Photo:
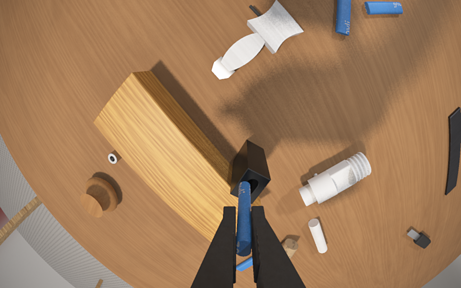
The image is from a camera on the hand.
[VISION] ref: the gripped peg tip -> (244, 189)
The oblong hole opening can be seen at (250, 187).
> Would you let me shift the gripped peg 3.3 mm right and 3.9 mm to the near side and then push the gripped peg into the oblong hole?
No. That move goes the wrong way. Turn the gripped peg 30° clockwise, as seen from its tail end. Move the gripped peg 3.3 mm right and 3.9 mm to the far side. Then push it straight in.
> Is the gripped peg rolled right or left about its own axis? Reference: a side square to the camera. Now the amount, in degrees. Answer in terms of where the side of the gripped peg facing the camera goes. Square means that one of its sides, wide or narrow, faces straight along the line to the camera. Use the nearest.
1° right
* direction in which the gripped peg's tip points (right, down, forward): [0.05, -0.38, 0.92]
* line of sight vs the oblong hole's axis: 34°
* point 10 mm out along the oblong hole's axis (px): (250, 197)
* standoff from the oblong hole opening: 7.5 mm
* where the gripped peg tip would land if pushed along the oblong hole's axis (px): (244, 182)
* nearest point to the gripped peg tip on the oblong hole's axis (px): (250, 194)
